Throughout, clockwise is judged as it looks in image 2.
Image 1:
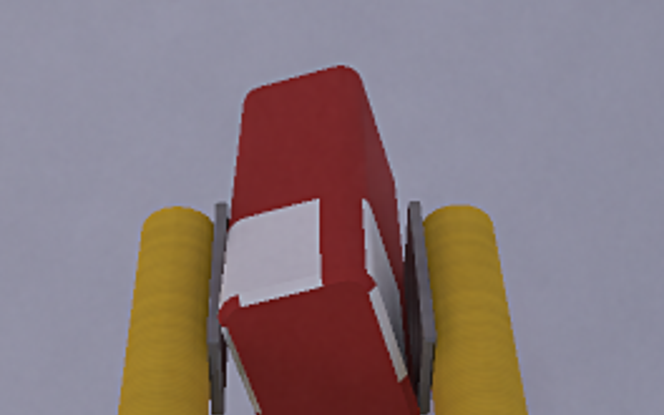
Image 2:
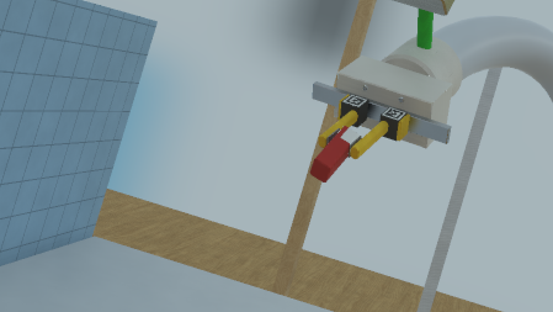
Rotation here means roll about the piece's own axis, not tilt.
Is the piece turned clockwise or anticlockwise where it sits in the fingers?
clockwise
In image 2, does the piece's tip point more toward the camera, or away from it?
toward
